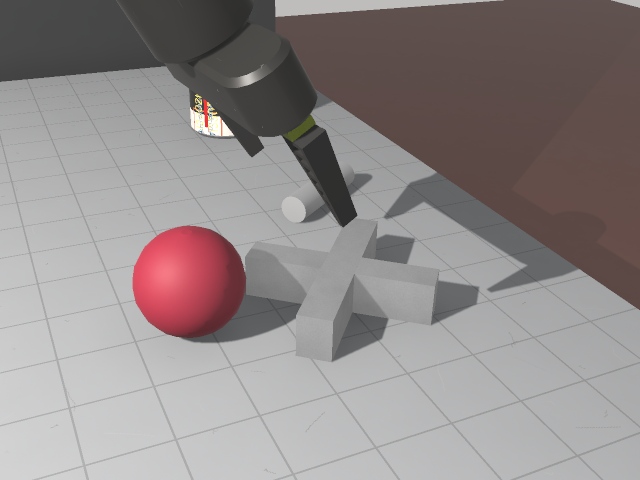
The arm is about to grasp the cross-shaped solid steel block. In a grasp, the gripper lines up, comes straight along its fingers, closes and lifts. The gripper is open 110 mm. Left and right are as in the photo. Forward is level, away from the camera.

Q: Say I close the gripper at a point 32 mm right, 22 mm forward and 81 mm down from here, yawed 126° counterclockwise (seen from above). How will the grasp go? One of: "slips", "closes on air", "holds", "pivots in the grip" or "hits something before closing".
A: hits something before closing
